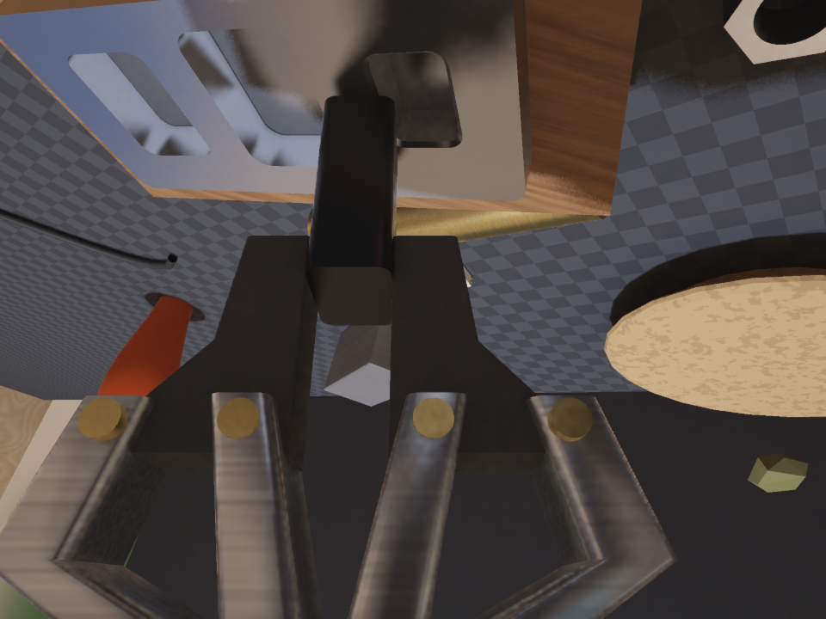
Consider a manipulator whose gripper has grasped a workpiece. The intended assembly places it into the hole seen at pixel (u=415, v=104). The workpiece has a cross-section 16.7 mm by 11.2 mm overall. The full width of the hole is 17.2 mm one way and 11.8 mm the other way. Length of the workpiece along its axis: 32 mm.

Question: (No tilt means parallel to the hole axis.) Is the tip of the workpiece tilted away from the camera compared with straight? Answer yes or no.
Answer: yes

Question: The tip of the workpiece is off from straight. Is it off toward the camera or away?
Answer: away

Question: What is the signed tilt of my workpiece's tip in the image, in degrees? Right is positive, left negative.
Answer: -12°

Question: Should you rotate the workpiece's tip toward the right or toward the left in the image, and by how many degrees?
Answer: Toward the right, 12°

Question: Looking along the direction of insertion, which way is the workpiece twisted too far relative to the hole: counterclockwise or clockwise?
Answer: clockwise

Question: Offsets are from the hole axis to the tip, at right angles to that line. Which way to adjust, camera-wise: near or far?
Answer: Near.

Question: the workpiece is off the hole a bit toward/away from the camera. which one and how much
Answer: away, 9 mm

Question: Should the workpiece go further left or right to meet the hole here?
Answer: right
